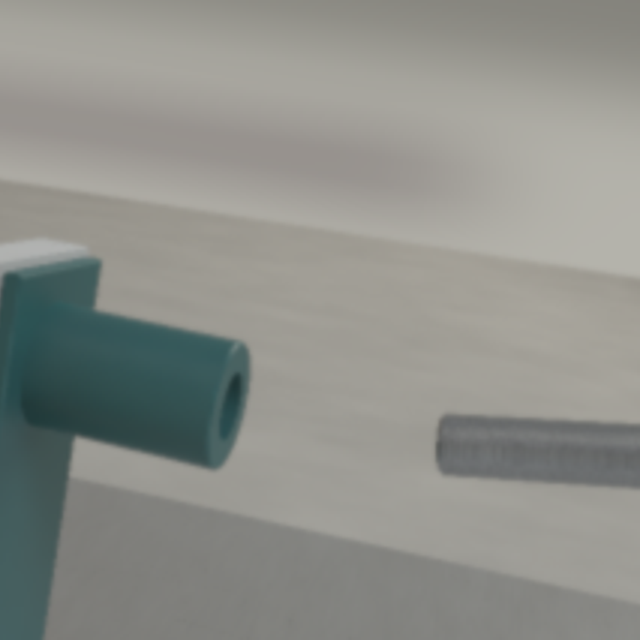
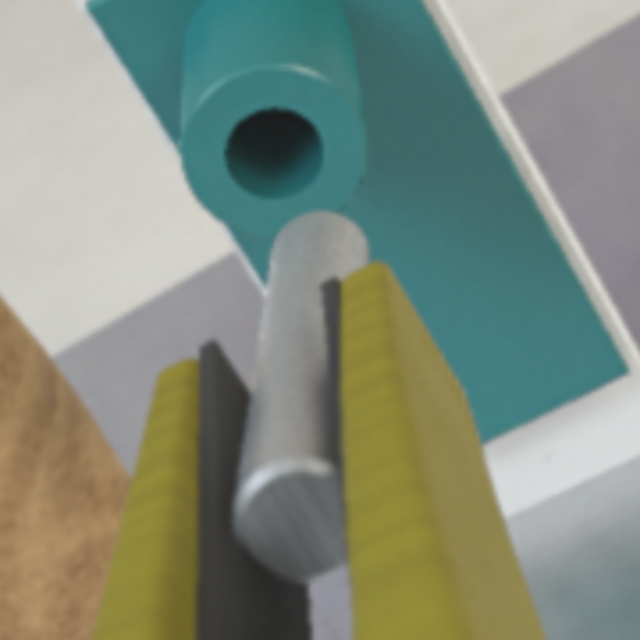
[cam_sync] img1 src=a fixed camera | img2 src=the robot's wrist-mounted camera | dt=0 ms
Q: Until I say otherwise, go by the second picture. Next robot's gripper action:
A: Swing the held dowel's tail end 3° right and 9° away from the camera, pivoting on its tip. Move the held dowel 4 mm left and 2 mm away from the camera. Then slide it straight in.
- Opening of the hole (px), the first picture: (230, 406)
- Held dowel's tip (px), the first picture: (439, 444)
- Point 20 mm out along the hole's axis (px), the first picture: (369, 438)
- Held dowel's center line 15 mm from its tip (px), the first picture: (554, 451)
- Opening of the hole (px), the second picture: (274, 154)
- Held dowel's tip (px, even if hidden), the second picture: (321, 256)
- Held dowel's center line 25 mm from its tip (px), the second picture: (314, 352)
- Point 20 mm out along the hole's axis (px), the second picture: (279, 239)
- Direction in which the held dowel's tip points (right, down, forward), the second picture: [0.07, -0.35, 0.93]
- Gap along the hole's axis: 29 mm
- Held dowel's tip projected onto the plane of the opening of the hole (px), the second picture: (308, 130)
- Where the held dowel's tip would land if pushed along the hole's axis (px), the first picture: (239, 398)
